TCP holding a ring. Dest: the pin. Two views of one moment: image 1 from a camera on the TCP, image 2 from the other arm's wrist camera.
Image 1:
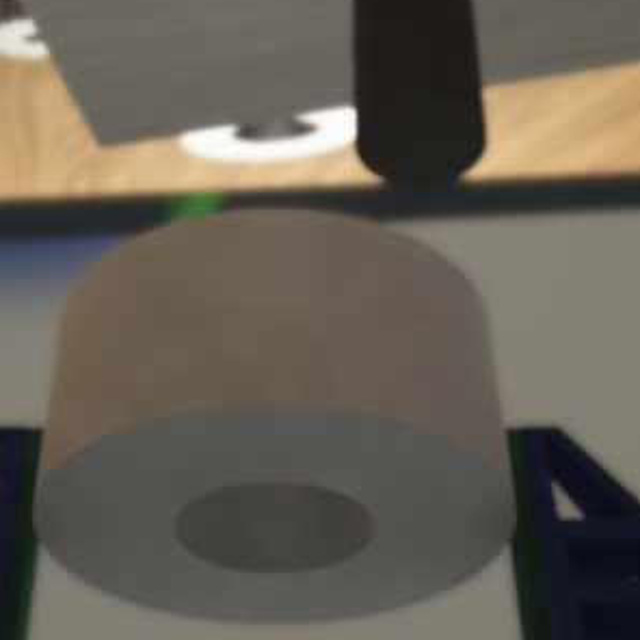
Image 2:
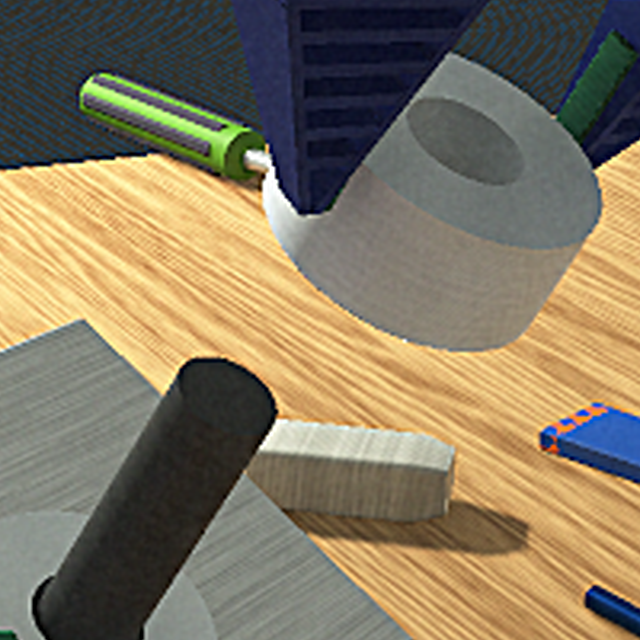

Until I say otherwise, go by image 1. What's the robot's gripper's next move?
Tilt the ring's tail end 2° left, pivoting on its leading end. Move the ring 14.3 mm right and 1.1 mm to the far side. Then guide it straight on.
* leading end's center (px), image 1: (274, 343)
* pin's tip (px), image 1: (420, 143)
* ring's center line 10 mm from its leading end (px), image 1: (274, 442)
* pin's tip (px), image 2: (228, 395)
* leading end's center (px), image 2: (402, 244)
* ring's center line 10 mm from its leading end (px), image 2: (437, 187)
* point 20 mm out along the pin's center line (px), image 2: (297, 284)
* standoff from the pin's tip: 25.8 mm
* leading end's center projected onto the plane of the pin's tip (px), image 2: (311, 384)
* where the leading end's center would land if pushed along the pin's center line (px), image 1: (283, 137)
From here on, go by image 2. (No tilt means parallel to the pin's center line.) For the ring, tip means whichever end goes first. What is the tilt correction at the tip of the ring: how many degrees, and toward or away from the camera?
2° toward the camera
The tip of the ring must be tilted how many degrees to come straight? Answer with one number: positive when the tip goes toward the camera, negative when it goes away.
+2°
